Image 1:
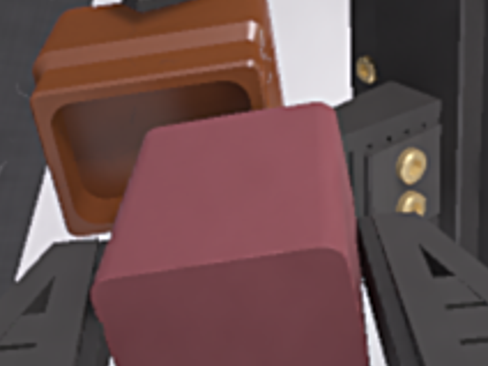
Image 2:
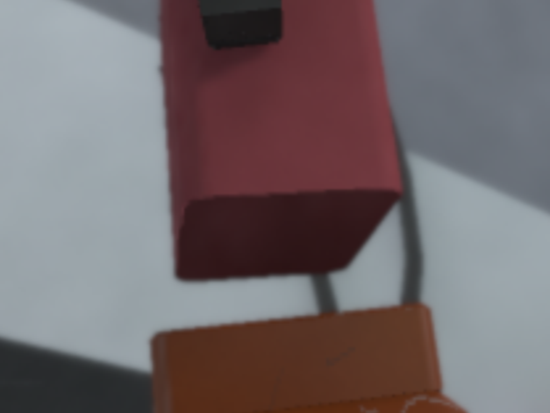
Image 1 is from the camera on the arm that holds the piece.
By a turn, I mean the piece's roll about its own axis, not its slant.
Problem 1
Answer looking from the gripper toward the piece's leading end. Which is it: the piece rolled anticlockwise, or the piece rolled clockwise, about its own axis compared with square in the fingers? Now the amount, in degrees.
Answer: 9 degrees anticlockwise

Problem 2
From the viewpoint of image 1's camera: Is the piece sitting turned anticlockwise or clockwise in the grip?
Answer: Anticlockwise
